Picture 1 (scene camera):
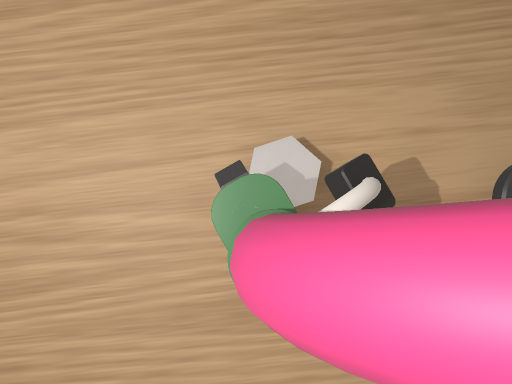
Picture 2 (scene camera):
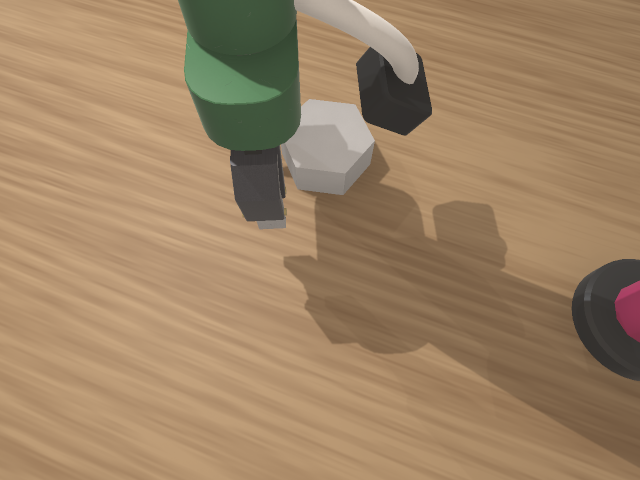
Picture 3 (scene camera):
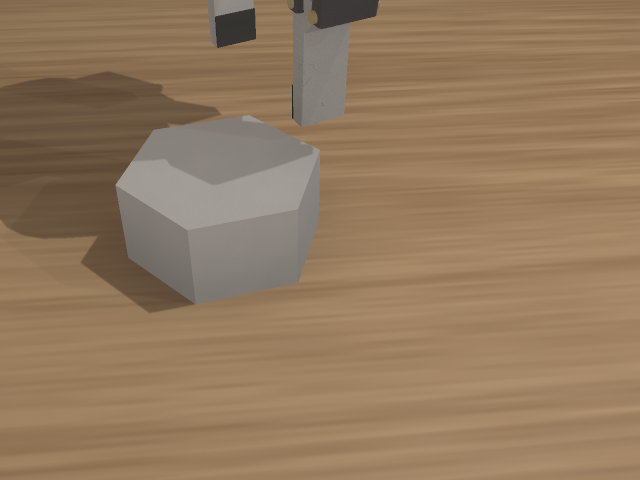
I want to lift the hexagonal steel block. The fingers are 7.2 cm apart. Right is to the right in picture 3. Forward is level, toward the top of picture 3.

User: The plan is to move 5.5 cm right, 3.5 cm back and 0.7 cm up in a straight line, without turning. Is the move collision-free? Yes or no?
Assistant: Yes
